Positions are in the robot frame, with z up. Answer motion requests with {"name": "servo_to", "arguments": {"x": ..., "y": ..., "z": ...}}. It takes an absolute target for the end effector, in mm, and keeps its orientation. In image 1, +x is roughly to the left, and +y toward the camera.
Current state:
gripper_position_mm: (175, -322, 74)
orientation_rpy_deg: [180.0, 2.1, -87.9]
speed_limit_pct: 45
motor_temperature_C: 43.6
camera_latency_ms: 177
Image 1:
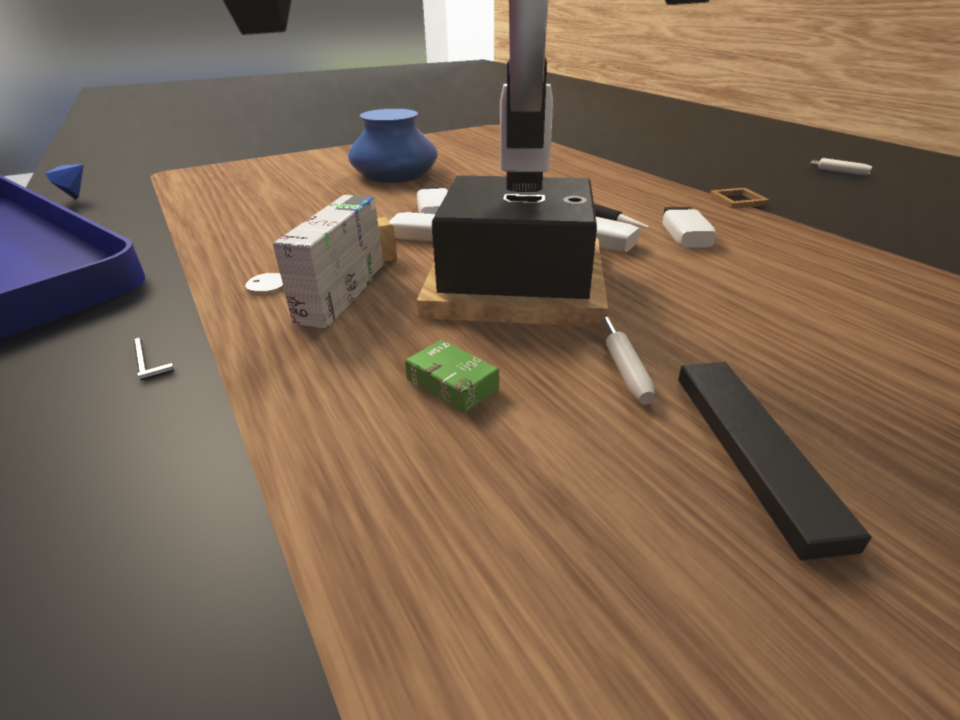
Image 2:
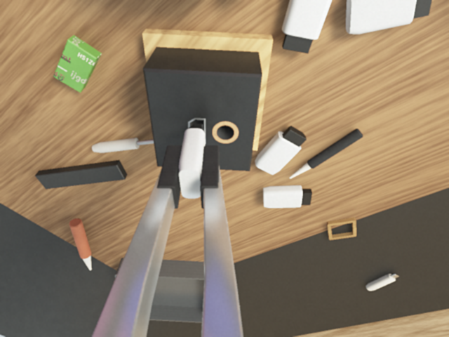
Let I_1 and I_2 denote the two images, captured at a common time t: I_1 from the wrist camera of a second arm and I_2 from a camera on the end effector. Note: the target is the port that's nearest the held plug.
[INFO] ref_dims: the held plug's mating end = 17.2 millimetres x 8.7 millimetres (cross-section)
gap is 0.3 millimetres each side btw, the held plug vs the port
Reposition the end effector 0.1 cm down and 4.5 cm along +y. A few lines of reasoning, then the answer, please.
Now at (175, -322, 74)
Move by (0, 45, -1)
x: 175 + 0 = 175
y: -322 + 45 = -277
z: 74 - 1 = 73
Answer: {"name": "servo_to", "arguments": {"x": 175, "y": -277, "z": 73}}
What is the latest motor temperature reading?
43.6 C
